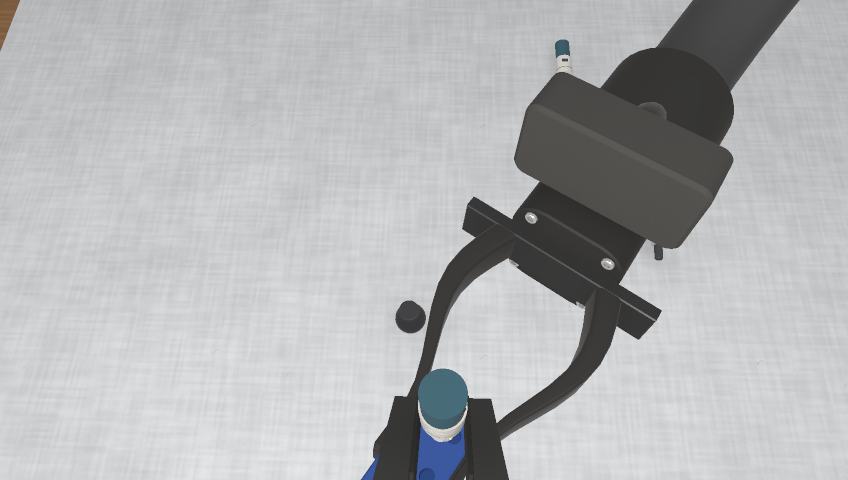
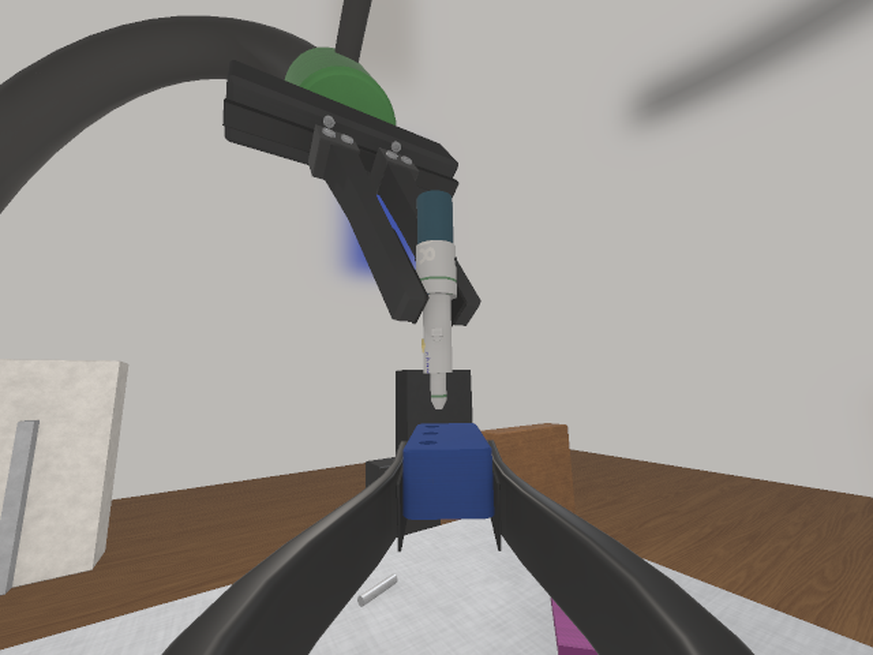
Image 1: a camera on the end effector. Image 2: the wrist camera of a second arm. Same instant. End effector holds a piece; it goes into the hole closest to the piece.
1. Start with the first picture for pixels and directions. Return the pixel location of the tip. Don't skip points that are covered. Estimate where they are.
(442, 432)
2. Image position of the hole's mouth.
(453, 436)
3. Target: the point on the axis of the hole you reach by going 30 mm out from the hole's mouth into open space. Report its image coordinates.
(455, 422)
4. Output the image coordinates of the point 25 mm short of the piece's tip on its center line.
(442, 420)
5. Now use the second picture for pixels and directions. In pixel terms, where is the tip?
(438, 408)
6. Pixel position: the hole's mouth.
(428, 442)
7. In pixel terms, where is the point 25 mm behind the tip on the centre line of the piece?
(437, 321)
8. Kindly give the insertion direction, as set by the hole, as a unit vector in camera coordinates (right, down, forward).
[0.02, 0.99, -0.14]
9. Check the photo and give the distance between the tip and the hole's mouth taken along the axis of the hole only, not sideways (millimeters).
9
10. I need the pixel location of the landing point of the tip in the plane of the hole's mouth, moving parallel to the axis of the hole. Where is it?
(439, 441)
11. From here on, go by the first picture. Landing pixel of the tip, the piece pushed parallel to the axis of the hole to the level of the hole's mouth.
(442, 435)
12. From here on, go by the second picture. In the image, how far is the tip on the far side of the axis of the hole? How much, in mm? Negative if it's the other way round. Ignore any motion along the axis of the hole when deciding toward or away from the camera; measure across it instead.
2
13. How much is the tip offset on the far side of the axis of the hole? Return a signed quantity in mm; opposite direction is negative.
2
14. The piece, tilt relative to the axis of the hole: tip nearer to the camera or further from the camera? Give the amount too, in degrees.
0°
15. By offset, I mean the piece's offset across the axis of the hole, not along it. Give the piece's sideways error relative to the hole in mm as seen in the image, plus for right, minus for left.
+3 mm
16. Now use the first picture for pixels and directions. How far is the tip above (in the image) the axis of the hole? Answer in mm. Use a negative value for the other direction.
0
